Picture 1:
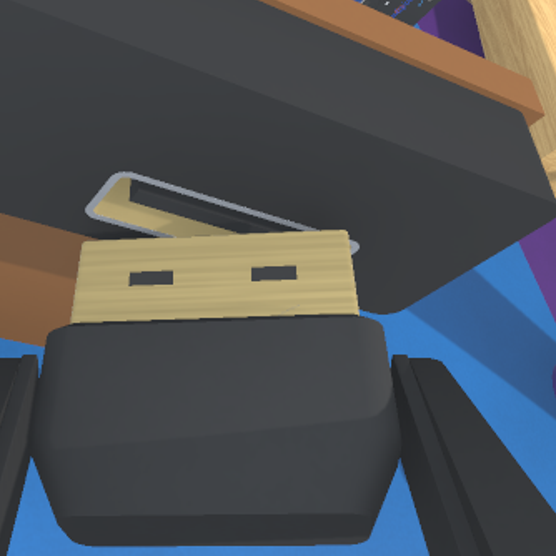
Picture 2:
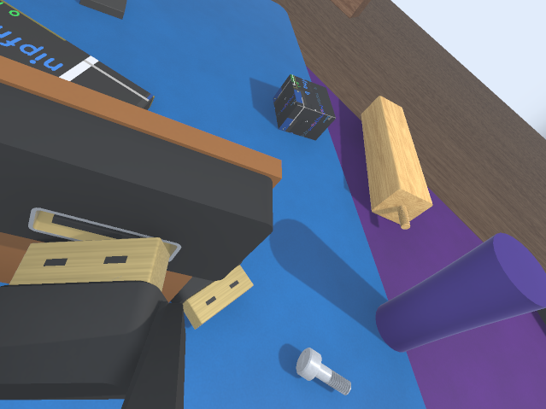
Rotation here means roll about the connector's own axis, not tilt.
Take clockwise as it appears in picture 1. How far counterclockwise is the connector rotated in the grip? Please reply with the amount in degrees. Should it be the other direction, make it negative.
7

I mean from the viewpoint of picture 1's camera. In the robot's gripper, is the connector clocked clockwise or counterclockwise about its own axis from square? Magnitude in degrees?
counterclockwise, 7 degrees

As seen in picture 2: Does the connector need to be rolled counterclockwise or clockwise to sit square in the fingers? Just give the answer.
clockwise

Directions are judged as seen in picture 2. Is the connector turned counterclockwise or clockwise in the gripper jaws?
counterclockwise
